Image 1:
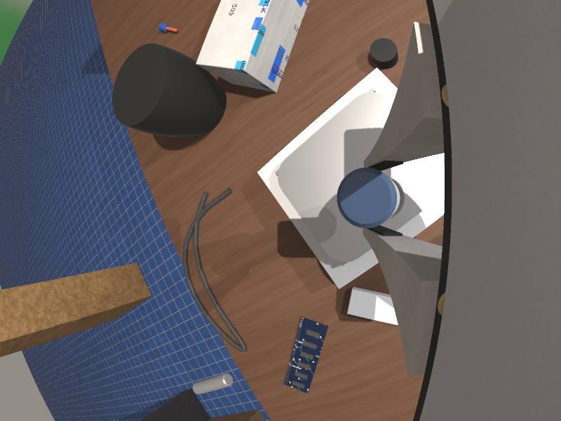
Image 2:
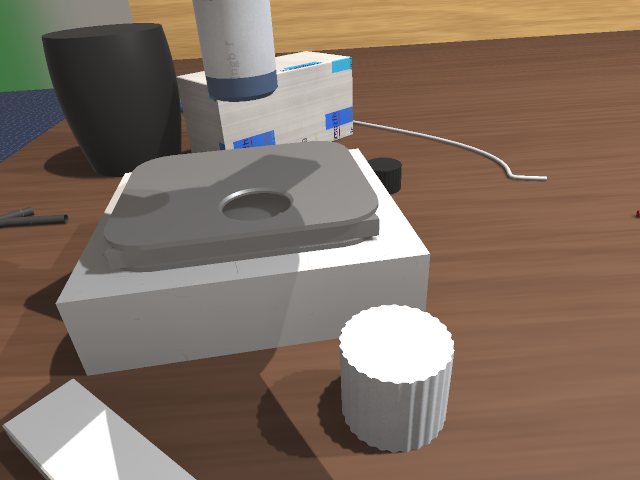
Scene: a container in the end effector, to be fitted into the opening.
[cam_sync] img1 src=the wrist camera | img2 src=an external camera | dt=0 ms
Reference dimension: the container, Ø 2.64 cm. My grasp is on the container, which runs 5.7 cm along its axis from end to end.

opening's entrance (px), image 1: (383, 197)
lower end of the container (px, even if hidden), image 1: (379, 198)
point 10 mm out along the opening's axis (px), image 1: (382, 197)
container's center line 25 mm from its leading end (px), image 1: (374, 198)
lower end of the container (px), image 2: (244, 94)
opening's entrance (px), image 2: (256, 202)
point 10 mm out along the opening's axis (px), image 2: (253, 181)
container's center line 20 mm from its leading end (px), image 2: (236, 37)
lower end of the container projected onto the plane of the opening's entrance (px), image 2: (258, 203)
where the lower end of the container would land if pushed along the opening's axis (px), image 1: (385, 198)
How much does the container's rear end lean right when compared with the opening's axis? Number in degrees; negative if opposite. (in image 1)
0
